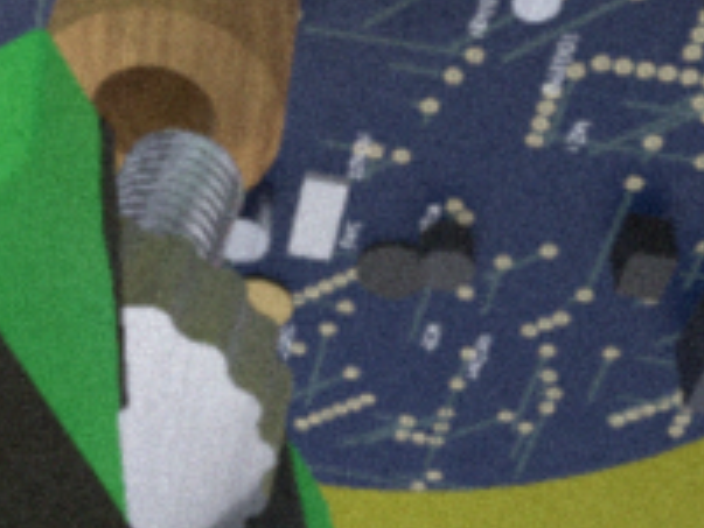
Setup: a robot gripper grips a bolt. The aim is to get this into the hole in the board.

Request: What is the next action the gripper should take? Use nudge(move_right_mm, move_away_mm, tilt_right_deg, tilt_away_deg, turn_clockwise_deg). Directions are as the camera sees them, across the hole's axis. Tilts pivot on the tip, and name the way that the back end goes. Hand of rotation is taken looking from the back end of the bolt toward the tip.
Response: nudge(-3.4, -0.3, 6, 7, 0)

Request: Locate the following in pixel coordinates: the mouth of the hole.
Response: [152, 116]

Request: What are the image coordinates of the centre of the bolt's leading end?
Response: [182, 181]

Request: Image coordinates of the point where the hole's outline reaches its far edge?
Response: [142, 163]

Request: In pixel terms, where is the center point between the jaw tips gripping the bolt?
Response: [132, 306]

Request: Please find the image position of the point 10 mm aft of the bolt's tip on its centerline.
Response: [153, 254]

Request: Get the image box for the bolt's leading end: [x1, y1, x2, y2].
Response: [122, 128, 243, 232]

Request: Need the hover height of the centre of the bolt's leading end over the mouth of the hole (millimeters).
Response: 7

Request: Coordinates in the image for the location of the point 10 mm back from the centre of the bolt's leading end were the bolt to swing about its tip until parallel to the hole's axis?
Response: [163, 270]

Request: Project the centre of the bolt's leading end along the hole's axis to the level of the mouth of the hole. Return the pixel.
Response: [193, 129]
